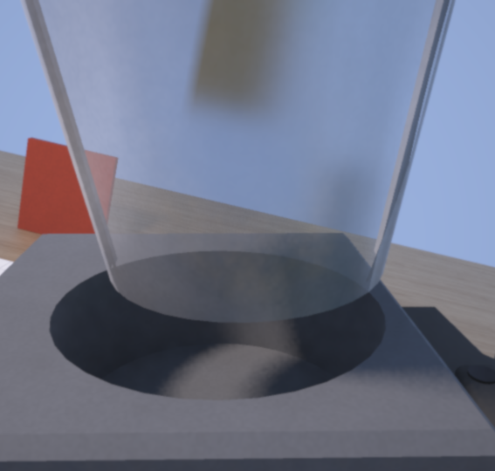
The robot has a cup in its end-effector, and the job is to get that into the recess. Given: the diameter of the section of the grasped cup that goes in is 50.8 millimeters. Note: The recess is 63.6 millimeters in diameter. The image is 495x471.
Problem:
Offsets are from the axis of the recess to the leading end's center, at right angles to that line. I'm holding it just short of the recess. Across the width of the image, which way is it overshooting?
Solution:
To the right.
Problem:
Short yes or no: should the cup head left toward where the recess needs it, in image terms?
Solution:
Yes
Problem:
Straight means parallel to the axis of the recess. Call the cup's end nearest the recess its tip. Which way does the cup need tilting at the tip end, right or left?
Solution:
Left
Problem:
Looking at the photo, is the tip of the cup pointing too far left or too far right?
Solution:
It's pointing too far right.
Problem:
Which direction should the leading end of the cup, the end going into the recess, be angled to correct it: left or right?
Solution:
left
